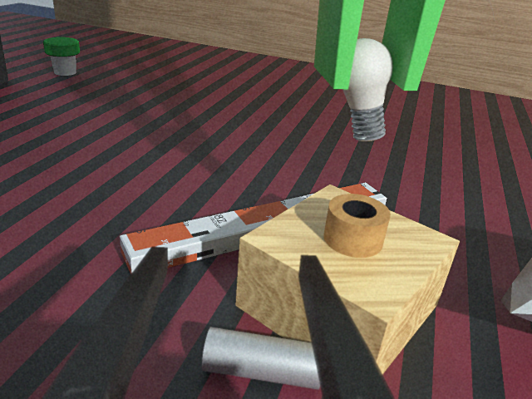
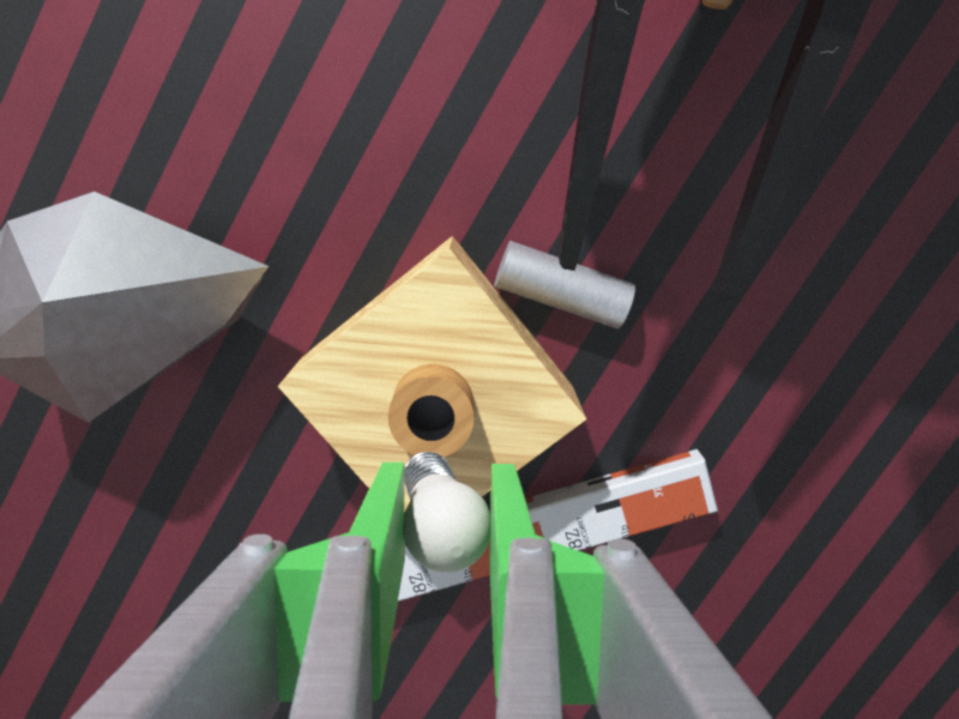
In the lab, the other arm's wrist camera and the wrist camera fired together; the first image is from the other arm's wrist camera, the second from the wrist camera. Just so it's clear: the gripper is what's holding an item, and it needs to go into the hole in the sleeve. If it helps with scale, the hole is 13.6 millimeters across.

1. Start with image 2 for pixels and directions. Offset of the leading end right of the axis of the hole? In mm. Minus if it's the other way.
0.9
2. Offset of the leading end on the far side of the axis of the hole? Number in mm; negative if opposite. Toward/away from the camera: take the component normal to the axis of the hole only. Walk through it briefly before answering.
Image 2: leading end at (426, 471), hole at (430, 418)
Image 1: leading end at (369, 135), hole at (359, 209)
Let g be the gap along the axis, d the offset away from image 2's camera, and s the offset to the right in image 2
s ≈ 0.9 mm
In image 2 it looks 13.2 mm out along the axis: 0.32 g + 0.95 d - 0.01 s = 13.2
In image 1 it looks 27.1 mm out along the axis: 0.86 g + 0.48 d - 0.16 s = 27.1
Solving: g = 29.5 mm, d = 4.0 mm
=> 4.0
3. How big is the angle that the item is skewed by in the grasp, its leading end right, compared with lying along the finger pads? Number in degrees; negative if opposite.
-14
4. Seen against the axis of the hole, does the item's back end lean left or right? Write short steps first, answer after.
Leading end at (426, 471)
30 mm back along its center line: (452, 539)
If it were straight, that would be at (418, 526)
The difference has a component of 36.0 px right
At about 4.73 px/mm, that's 36.0 / 4.73 = 7.6 mm
Its back end leans asin(7.6 / 30) = 15° that way, so its leading end points left
=> right
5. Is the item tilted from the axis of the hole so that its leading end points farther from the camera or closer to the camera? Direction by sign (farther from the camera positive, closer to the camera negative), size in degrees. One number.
-5
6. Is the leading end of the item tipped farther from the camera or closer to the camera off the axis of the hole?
closer
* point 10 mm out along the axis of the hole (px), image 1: (364, 187)
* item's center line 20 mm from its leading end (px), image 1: (364, 81)
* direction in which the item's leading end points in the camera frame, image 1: [0.18, 0.88, 0.44]
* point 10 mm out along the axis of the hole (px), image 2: (429, 430)
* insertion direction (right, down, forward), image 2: [-0.01, -0.25, 0.97]
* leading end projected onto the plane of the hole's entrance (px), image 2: (431, 432)
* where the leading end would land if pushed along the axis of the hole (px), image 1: (355, 203)
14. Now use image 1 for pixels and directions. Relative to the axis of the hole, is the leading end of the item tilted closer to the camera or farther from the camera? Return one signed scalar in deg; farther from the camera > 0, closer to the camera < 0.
0
